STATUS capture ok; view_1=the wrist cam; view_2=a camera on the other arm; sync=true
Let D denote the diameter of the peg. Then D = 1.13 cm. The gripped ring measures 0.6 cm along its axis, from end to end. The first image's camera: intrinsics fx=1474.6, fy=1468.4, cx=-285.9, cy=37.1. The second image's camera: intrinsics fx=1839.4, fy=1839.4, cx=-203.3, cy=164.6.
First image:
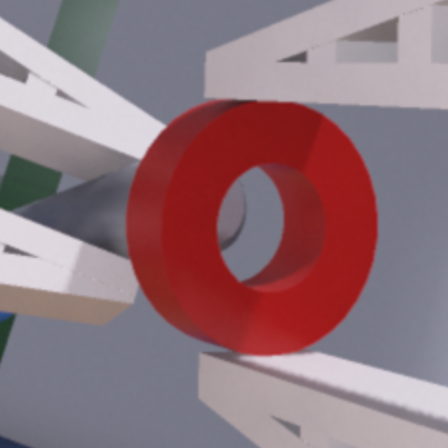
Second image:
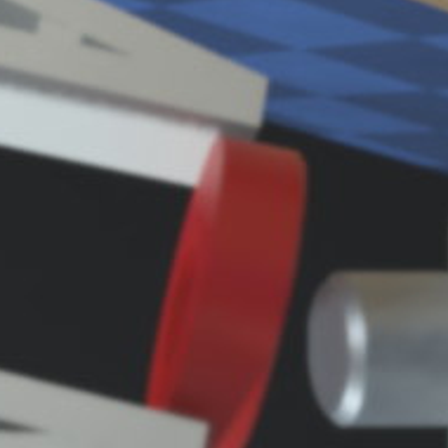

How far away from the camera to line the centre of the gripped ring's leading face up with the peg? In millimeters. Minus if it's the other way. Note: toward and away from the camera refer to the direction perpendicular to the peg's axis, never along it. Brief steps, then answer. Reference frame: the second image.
The second image: leading end at (262, 309), peg at (328, 348)
The first image: leading end at (231, 220), peg at (201, 198)
Let g be the gap along the axis, d the offset away from the second image's camera, and s the offset downward in the second image
s ≈ -2.9 mm
In the second image it looks 4.6 mm out along the axis: 0.95 g + 0.31 d = 4.6
In the first image it looks 2.9 mm across the axis (down is positive): 0.58 d - 0.81 s = 2.9
Solving: g = 4.5 mm, d = 0.9 mm
=> -0.9
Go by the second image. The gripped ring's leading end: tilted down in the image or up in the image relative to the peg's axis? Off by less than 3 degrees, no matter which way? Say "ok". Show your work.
Leading end at (262, 309)
10 mm back along its center line: (129, 278)
If it were straight, that would be at (128, 309)
The difference has a component of 32.1 px up in the image
At about 13.44 px/mm, that's 32.1 / 13.44 = 2.4 mm
Its rear end leans asin(2.4 / 10) = 14° that way, so its leading end points down in the image
=> Down
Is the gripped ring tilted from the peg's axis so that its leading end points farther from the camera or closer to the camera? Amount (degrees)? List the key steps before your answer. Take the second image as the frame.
If it were straight, the gripped ring would be seen about 74° from end-on
It's seen about 82° from end-on
Its rear end leans 82 - 74 = 8° farther from the camera, so its leading end points closer to the camera
=> Closer, 8 degrees
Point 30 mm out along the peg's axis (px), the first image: (408, 131)
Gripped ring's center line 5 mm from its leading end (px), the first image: (265, 226)
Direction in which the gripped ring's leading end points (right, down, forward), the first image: [-0.30, 0.01, 0.95]
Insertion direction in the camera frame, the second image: [1.00, 0.00, 0.03]
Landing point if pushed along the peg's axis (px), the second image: (323, 309)
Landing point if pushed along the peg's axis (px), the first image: (205, 228)
